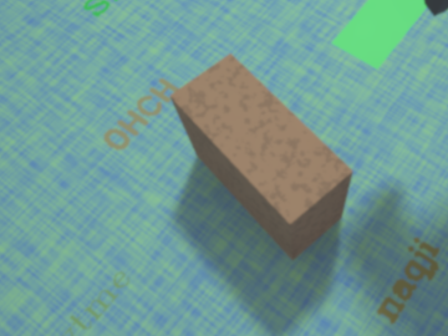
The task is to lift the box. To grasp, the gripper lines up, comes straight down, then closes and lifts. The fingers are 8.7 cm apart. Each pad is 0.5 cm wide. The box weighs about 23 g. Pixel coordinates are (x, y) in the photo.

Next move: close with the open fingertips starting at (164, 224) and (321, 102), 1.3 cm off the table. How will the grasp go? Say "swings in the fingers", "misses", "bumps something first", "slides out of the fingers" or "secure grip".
secure grip
